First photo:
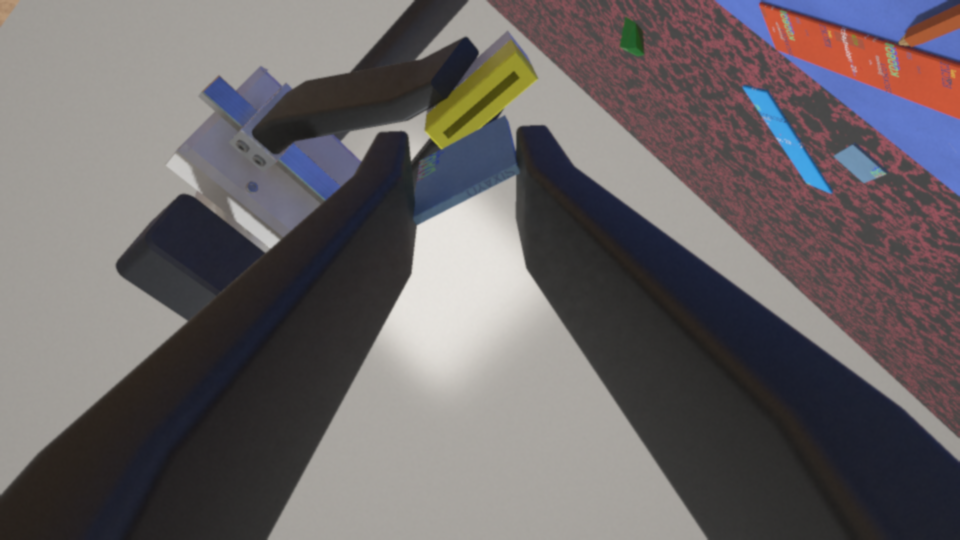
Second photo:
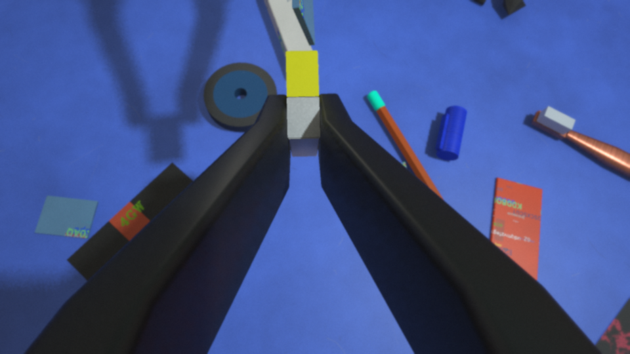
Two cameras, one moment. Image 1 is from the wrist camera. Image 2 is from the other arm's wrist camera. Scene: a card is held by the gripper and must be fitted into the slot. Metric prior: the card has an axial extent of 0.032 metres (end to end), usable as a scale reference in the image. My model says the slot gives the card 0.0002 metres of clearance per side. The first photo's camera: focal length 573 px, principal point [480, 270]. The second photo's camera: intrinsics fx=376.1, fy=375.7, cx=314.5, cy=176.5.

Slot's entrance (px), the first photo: [480, 105]
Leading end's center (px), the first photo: [463, 141]
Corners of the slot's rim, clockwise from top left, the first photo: [442, 132], [514, 70], [520, 77], [448, 139]
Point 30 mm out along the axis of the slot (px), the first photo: [486, 148]
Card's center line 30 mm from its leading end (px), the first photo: [464, 191]
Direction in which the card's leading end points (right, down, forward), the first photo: [-0.03, -0.53, 0.85]
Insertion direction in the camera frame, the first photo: [-0.04, -0.54, 0.84]
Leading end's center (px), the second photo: [304, 28]
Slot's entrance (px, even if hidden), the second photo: [302, 71]
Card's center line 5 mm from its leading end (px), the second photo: [304, 13]
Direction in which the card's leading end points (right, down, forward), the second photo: [0.05, 0.99, -0.12]
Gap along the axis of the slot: 1.11 cm
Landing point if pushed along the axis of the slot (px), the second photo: [305, 62]
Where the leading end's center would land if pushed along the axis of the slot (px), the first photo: [462, 126]
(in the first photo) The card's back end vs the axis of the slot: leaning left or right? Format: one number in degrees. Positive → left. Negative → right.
0
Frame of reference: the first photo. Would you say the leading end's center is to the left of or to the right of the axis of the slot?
Left
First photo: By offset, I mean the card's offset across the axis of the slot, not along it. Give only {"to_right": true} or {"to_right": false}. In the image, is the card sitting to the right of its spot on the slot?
{"to_right": false}
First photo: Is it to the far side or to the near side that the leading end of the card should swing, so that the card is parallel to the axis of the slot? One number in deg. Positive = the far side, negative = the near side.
-1
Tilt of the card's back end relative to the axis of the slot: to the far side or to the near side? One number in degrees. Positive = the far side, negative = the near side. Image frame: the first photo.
-1
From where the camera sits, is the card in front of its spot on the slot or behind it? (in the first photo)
behind
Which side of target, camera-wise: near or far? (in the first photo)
Far.
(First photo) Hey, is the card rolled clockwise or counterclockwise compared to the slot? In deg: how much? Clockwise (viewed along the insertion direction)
Clockwise, 12 deg
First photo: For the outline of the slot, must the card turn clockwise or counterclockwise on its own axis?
Counterclockwise
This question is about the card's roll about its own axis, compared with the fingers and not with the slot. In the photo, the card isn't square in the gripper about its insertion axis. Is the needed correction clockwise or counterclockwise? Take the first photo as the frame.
Clockwise
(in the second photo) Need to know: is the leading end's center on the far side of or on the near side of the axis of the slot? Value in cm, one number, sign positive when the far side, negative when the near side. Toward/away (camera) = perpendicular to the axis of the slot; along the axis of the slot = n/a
-0.70
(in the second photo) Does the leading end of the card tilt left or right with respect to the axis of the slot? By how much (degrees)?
Right, 1 deg
